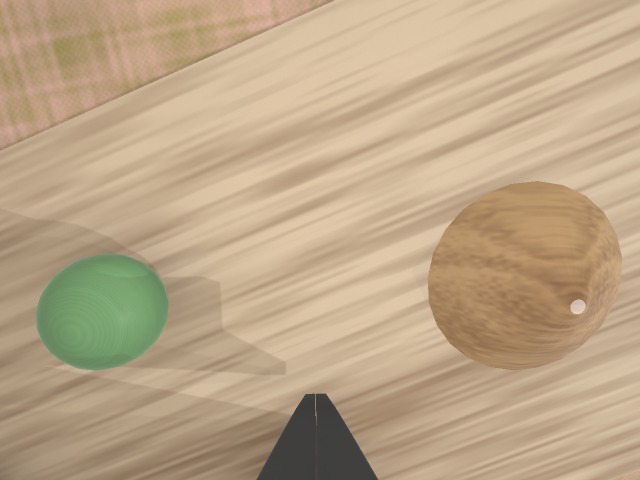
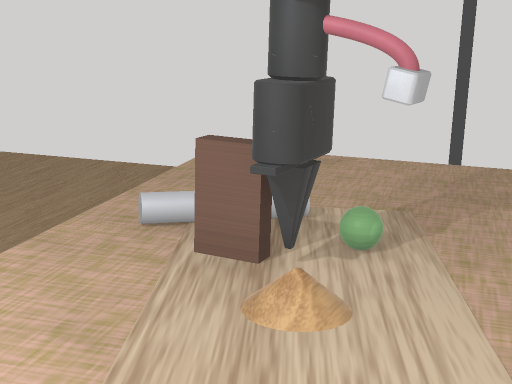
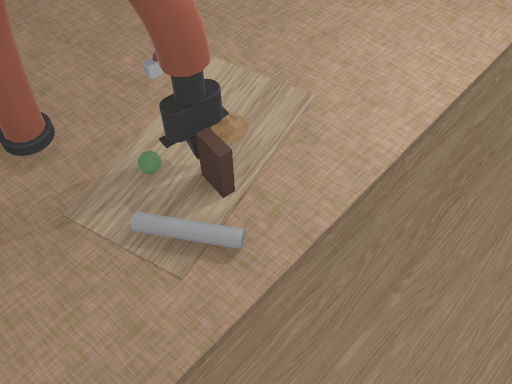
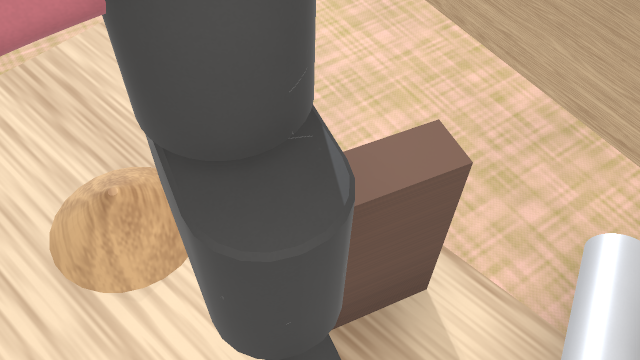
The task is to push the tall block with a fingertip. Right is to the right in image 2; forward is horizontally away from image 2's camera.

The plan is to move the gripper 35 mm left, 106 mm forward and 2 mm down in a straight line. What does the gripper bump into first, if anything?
The tall block
